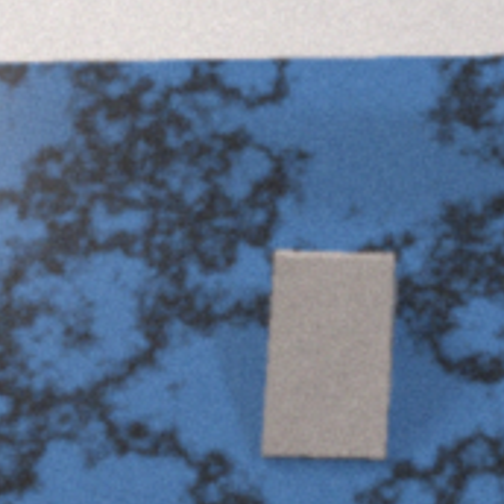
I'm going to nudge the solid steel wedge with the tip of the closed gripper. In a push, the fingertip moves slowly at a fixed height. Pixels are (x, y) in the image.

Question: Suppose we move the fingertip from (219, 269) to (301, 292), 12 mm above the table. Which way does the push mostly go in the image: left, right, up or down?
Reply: right

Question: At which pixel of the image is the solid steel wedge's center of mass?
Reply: (332, 336)

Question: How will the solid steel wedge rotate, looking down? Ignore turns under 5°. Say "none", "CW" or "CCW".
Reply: CW
